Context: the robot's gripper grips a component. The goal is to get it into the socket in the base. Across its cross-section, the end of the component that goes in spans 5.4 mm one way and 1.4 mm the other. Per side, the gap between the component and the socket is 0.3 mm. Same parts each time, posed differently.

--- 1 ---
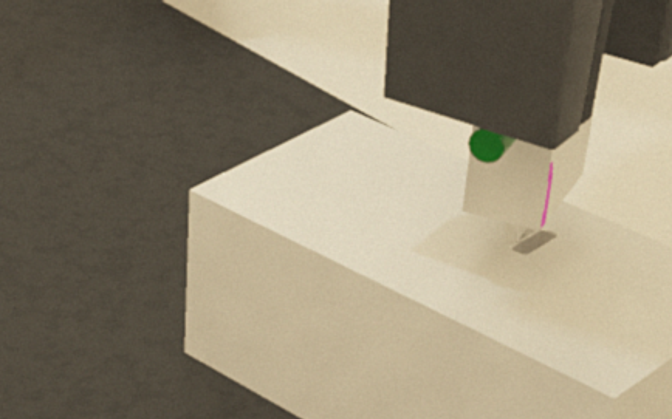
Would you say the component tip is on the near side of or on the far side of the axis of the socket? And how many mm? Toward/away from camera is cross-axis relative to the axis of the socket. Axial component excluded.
far side, 1.2 mm
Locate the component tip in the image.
(517,232)

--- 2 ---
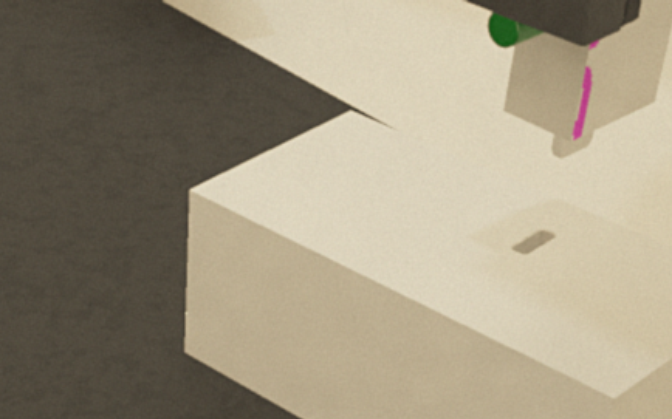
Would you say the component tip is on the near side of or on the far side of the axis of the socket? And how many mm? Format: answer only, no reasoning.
near side, 1.0 mm
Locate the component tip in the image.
(570,150)

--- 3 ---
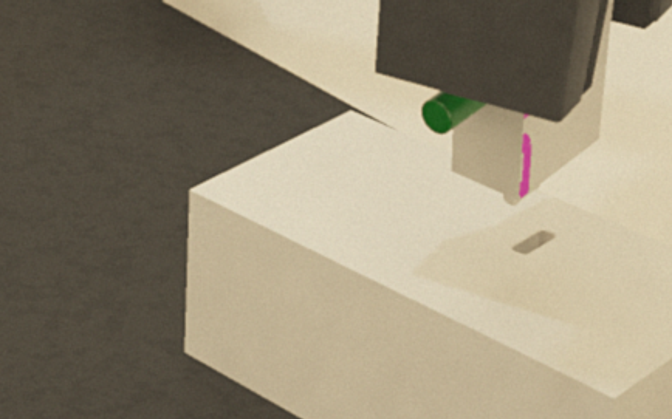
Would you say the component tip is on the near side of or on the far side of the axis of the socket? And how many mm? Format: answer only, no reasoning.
near side, 0.6 mm
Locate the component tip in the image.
(522,194)

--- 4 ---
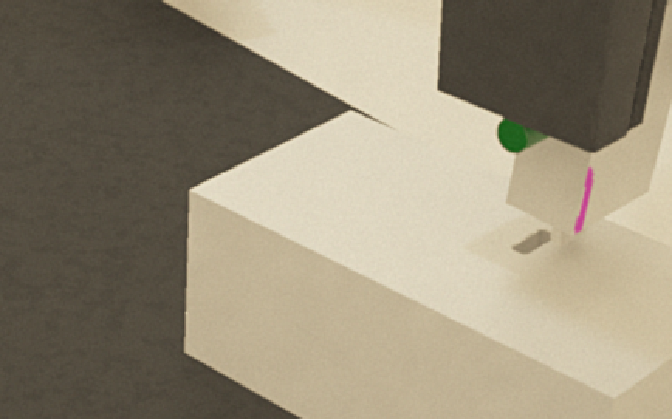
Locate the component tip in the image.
(568,237)
